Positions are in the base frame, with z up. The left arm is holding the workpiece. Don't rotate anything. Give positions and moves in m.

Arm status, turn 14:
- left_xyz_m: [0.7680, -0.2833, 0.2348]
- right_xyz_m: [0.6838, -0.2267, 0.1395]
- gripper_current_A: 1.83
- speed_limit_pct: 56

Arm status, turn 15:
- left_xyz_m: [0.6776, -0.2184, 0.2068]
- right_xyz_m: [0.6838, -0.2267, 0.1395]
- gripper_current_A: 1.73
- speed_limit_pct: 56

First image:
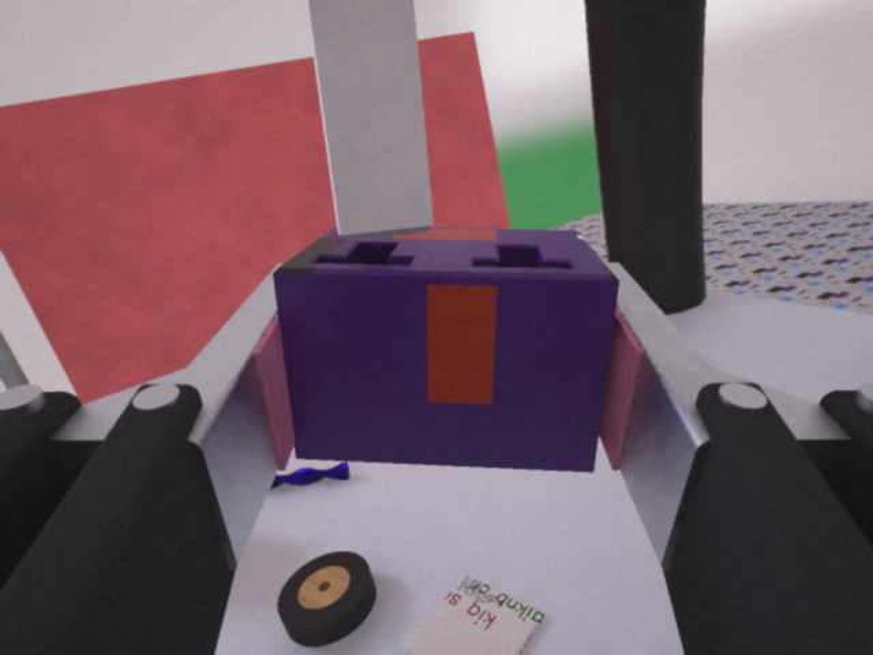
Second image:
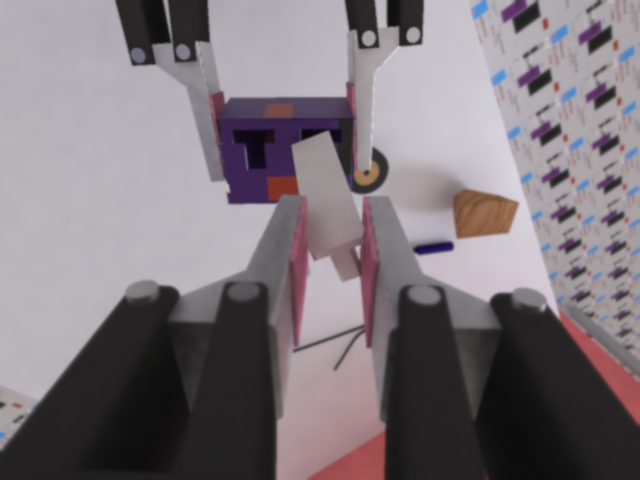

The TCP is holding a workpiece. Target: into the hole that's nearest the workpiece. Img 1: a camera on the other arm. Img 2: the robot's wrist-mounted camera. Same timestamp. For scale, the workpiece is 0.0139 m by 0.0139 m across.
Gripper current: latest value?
1.73 A
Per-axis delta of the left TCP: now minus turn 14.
[-0.0904, 0.0649, -0.0280]
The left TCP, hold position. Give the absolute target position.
[0.6776, -0.2184, 0.2068]
